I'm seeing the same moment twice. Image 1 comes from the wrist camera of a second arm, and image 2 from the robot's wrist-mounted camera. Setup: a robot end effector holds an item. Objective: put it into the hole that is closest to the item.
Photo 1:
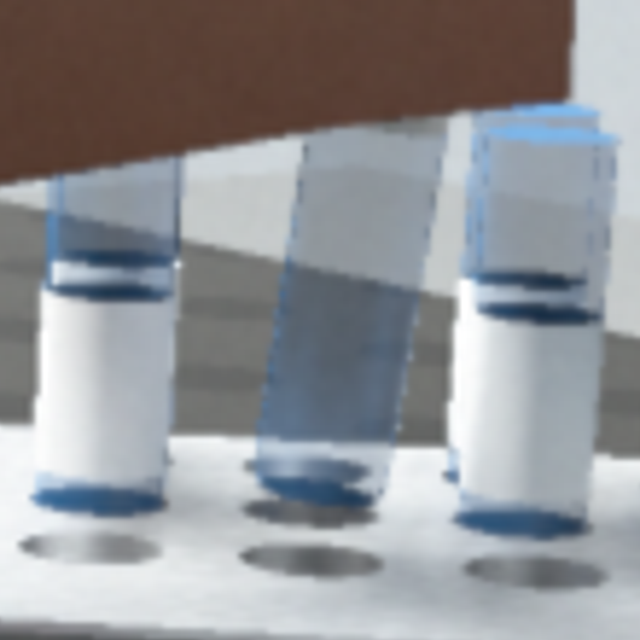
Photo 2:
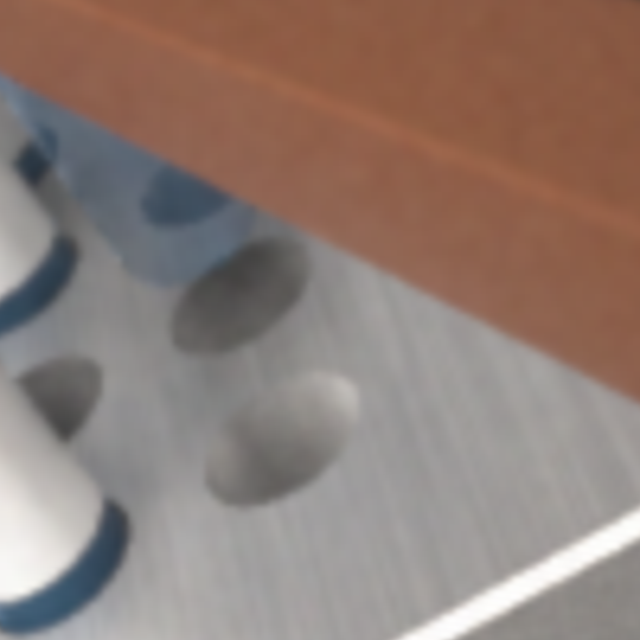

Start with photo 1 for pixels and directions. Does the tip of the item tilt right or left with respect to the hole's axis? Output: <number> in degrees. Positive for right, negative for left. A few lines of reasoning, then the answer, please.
Tip at (317, 491)
20 mm back along its center line: (367, 189)
If it were straight, that would be at (337, 186)
The difference has a component of 30.3 px right
At about 15.66 px/mm, that's 30.3 / 15.66 = 1.9 mm
Its top leans asin(1.9 / 20) = 5° that way, so its tip points left
Answer: -5

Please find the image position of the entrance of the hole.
(313, 560)

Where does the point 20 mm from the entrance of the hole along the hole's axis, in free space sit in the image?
(332, 257)

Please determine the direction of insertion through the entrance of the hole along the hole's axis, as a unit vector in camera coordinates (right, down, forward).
[-0.04, 0.96, 0.28]

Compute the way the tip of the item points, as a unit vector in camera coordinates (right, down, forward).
[-0.14, 0.95, 0.28]

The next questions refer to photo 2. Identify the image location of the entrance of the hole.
(240, 295)

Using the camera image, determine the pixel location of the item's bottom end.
(199, 242)

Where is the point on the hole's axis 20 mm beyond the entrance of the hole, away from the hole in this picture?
(61, 49)

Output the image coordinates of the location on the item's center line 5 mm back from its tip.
(154, 178)

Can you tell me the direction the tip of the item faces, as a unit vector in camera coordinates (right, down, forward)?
[0.55, 0.79, 0.26]

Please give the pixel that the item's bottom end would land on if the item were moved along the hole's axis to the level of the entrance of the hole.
(238, 296)

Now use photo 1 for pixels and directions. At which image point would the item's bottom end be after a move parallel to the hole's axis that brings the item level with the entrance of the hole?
(313, 559)
